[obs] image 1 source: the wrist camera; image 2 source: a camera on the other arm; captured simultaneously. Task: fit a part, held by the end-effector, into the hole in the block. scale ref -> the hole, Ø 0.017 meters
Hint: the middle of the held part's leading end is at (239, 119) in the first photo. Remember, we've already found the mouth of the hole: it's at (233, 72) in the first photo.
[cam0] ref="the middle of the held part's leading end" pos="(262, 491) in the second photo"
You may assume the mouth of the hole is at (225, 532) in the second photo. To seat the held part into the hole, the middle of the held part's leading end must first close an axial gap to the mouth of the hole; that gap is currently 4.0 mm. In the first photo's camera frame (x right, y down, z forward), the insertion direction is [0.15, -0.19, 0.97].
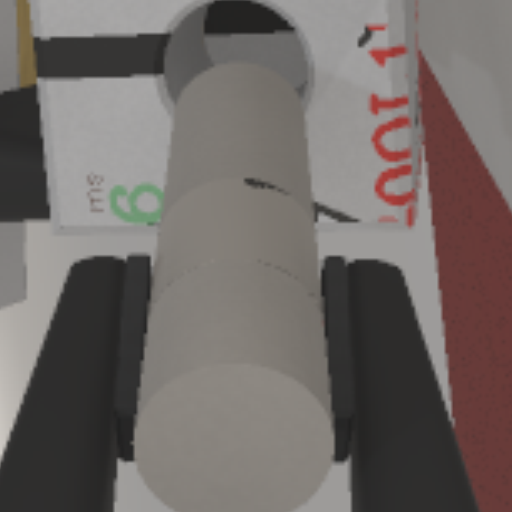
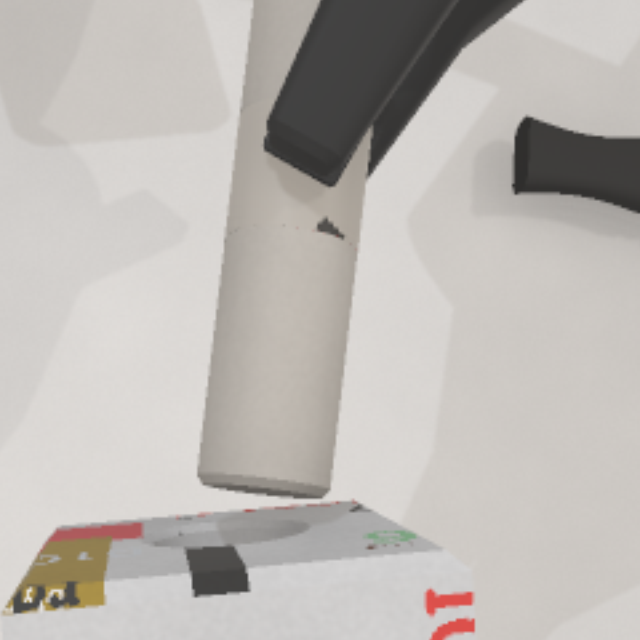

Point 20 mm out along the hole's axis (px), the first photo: (199, 115)
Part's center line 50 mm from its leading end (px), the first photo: (234, 405)
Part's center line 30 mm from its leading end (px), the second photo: (293, 224)
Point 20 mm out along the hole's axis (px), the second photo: (210, 348)
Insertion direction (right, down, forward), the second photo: [0.08, 0.99, 0.13]
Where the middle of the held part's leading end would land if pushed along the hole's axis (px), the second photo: (264, 527)
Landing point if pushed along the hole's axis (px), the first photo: (245, 110)
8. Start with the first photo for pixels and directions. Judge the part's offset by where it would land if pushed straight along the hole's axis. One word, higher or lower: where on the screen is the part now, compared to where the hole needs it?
lower
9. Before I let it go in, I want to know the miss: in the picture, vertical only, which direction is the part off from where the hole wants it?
Down
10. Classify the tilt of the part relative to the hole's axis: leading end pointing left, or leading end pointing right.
Left
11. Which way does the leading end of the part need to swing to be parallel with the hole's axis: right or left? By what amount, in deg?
Right, 9.1 degrees
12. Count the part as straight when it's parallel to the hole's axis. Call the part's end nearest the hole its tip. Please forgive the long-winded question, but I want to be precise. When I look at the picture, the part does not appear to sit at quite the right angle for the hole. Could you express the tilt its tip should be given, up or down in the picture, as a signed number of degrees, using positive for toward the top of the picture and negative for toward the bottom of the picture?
-11.3°
